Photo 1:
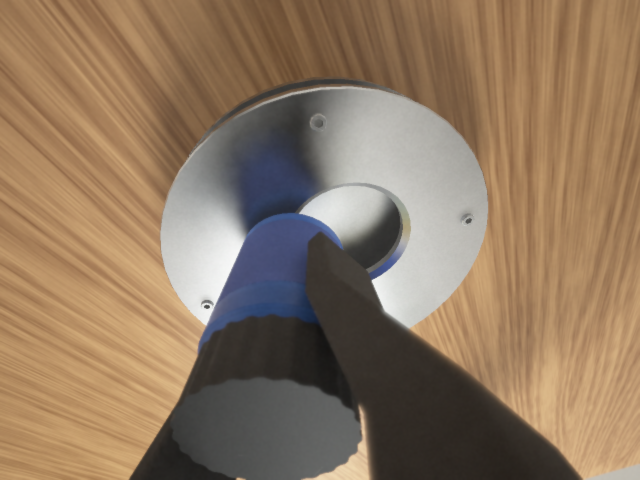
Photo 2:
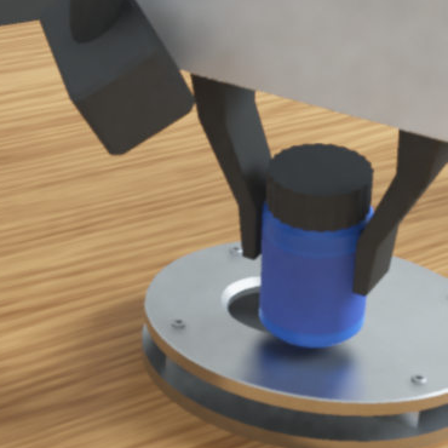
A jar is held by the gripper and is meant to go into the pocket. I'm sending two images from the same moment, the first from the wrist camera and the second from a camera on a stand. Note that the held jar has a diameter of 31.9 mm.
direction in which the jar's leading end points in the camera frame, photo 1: [0.00, -0.49, 0.87]
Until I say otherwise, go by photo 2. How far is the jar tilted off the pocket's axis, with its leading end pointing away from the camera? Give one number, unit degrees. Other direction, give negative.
9
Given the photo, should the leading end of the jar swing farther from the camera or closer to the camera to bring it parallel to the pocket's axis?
closer
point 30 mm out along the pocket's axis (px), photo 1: (373, 311)
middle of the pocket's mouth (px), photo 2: (288, 305)
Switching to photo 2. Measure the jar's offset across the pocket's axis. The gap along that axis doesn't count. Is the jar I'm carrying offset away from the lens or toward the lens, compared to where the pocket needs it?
It's offset toward the lens.
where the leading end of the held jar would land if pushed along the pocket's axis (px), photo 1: (292, 247)
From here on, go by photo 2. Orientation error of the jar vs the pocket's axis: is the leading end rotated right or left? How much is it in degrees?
right, 3°
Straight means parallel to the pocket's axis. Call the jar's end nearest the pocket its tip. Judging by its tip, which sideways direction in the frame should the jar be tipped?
Left
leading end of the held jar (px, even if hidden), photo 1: (293, 256)
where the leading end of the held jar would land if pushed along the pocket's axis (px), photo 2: (309, 333)
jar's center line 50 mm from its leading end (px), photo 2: (319, 179)
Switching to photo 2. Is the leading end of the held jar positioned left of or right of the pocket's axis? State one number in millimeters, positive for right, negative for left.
7.5
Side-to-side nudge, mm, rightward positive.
-7.5 mm
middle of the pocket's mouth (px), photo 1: (348, 241)
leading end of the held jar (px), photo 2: (311, 320)
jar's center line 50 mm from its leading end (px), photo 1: (270, 415)
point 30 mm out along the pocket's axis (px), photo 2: (299, 219)
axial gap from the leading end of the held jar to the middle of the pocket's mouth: 4.5 mm
